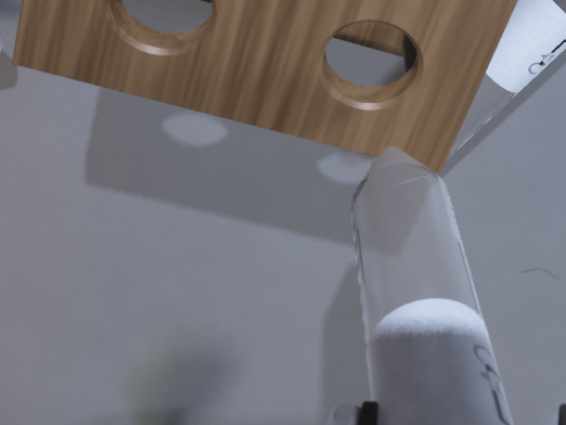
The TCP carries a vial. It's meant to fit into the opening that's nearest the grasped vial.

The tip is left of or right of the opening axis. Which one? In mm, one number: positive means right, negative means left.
3.4
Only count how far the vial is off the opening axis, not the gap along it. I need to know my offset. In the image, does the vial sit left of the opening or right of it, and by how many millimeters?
Right of it, 3.4 mm
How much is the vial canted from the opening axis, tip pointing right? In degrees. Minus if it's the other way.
-6
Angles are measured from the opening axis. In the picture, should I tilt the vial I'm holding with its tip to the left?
No
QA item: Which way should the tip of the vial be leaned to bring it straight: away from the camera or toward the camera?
The tip should be leaned 4° toward the camera.
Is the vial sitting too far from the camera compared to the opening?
Yes
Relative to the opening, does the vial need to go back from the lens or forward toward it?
Forward toward the lens, 8.9 mm.
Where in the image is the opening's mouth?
(370, 66)
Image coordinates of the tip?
(390, 155)
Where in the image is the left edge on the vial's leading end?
(379, 156)
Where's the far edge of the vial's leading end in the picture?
(390, 165)
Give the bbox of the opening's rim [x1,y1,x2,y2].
[322, 24, 418, 105]
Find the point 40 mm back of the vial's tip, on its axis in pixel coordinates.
(428, 351)
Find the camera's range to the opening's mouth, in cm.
14.4 cm
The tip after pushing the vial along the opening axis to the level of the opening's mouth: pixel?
(390, 113)
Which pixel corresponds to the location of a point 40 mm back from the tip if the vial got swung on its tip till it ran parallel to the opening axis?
(390, 371)
